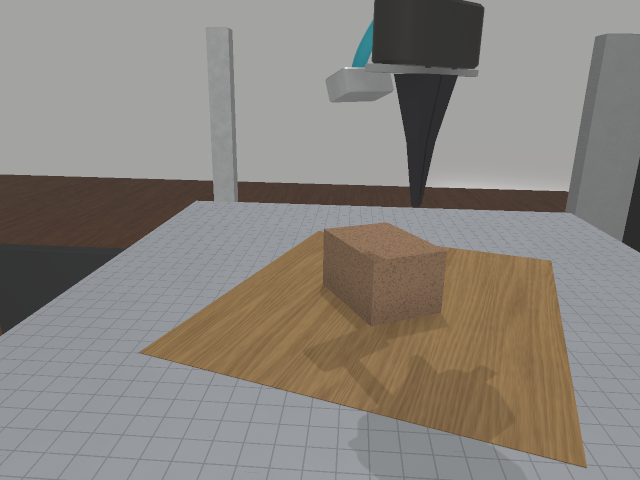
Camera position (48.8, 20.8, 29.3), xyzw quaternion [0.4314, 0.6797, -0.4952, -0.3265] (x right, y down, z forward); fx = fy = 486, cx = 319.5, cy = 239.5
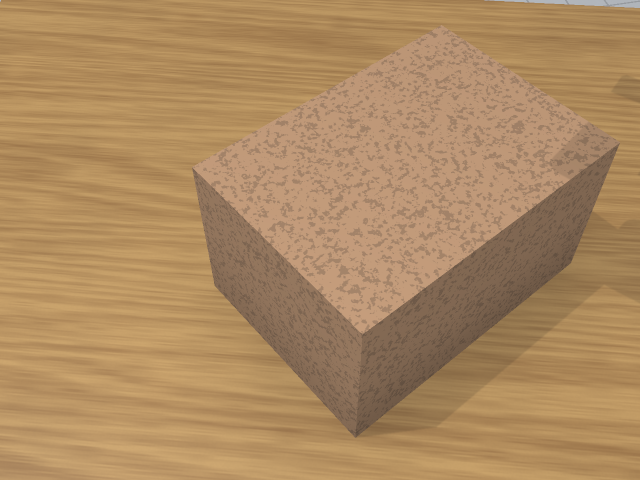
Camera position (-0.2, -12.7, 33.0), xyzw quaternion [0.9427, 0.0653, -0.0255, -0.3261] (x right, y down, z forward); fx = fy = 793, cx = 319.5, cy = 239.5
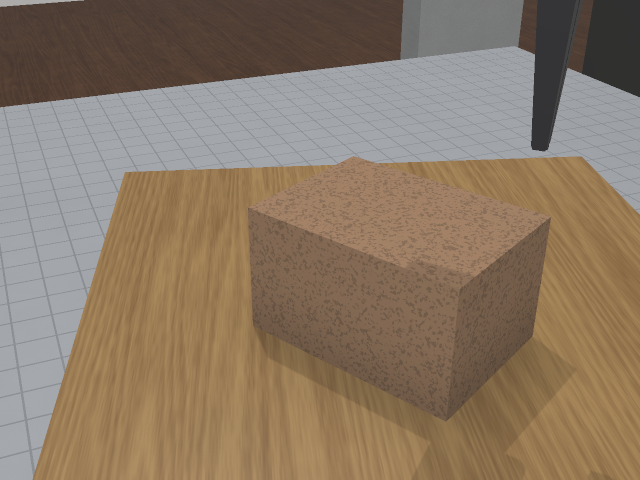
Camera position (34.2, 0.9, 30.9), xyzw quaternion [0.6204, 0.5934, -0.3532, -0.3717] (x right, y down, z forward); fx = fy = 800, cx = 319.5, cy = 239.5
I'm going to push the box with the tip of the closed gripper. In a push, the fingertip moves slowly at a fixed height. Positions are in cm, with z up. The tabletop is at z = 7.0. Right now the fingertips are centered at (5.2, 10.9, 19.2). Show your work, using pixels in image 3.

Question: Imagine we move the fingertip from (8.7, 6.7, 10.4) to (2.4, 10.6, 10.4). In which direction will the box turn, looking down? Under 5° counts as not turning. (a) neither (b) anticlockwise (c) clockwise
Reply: Center of mass: (394, 273)
Path: (434, 384) to (492, 298)
Looking along the push, its line passes 5.0 cm right of the center of mass.
Pushing on the right turns it counterclockwise.
Answer: b
